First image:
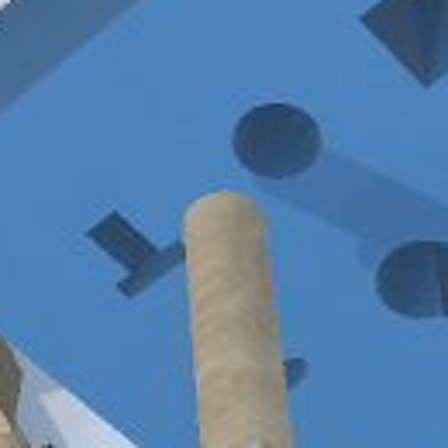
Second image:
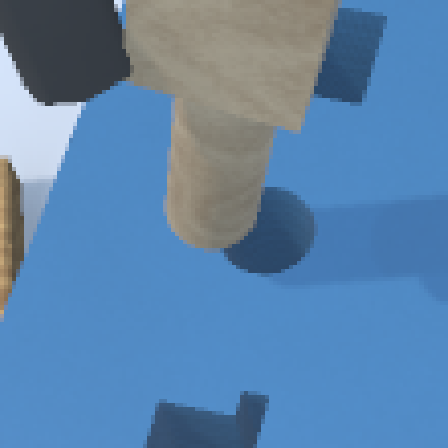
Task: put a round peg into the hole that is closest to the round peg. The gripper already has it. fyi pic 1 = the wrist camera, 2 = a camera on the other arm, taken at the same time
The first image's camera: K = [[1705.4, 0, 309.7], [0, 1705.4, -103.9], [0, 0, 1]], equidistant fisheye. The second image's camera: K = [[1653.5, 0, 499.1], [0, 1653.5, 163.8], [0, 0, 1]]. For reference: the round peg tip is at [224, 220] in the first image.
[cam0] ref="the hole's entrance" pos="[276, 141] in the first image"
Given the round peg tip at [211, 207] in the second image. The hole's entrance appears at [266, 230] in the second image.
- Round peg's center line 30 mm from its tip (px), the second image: [234, 57]
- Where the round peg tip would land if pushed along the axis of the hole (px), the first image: [226, 151]
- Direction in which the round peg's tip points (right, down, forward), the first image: [-0.11, -0.56, 0.82]
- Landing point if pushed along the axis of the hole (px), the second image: [227, 268]

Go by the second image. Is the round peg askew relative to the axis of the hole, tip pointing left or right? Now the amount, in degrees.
Left, 8°

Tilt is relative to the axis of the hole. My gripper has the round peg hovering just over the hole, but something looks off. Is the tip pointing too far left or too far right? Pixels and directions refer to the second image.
Too far left.
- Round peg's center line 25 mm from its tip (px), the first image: [244, 417]
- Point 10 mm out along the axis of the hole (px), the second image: [256, 181]
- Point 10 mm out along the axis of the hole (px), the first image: [277, 194]
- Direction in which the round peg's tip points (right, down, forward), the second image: [-0.21, 0.39, 0.90]

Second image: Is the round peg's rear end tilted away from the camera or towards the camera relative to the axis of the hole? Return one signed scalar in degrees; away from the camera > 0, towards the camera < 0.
-8

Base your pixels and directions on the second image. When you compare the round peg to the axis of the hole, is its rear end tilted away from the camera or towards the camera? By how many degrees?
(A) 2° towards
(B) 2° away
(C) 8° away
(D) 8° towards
D

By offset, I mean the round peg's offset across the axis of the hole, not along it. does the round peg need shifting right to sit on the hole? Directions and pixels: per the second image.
yes

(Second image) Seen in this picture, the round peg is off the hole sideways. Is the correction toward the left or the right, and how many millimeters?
Toward the right, 4.5 mm

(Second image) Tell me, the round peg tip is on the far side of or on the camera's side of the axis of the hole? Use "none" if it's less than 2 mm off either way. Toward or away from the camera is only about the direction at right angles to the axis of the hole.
Camera's side

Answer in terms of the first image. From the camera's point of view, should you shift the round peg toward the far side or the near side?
The near side

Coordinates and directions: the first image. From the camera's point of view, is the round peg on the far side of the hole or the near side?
The far side
